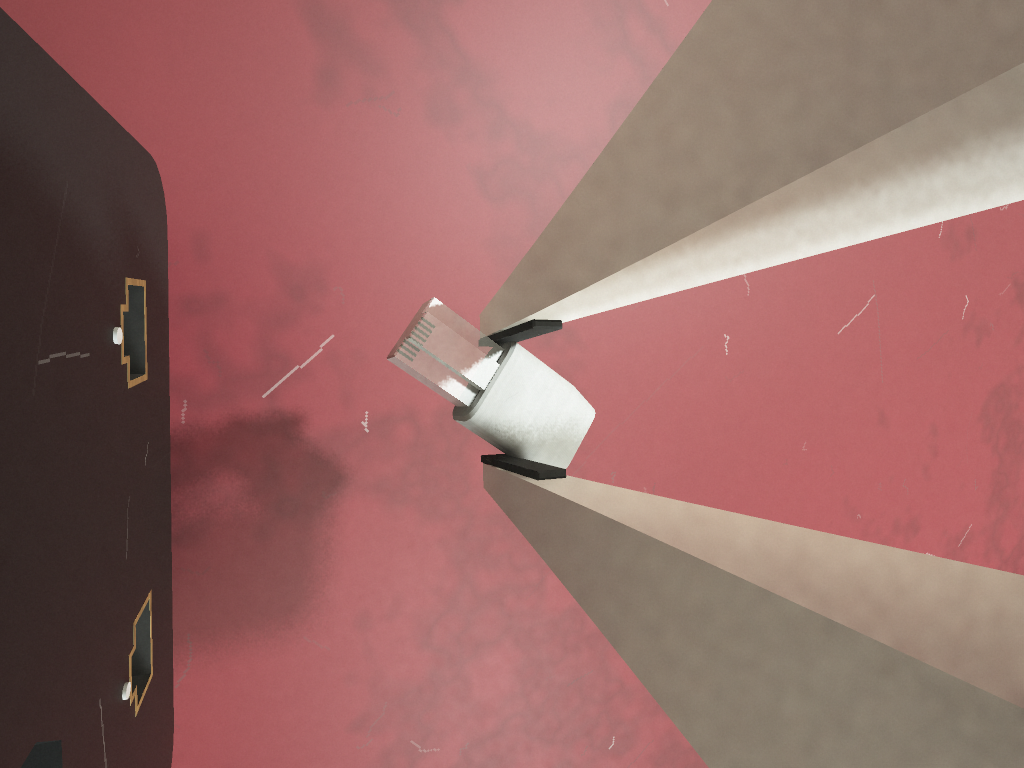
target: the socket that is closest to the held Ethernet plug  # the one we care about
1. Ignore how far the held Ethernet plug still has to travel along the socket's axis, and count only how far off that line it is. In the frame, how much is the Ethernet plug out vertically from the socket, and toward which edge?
3 mm, toward the top edge

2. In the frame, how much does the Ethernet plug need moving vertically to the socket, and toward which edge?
3 mm, toward the bottom edge

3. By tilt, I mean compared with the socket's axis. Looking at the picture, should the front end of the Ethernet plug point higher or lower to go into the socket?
lower

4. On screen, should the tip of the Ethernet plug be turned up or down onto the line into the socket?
down

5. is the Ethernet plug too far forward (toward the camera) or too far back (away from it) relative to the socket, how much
too far back, 3 mm

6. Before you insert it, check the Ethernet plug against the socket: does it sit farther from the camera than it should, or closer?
Farther

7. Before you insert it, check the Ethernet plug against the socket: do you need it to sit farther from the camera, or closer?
Closer
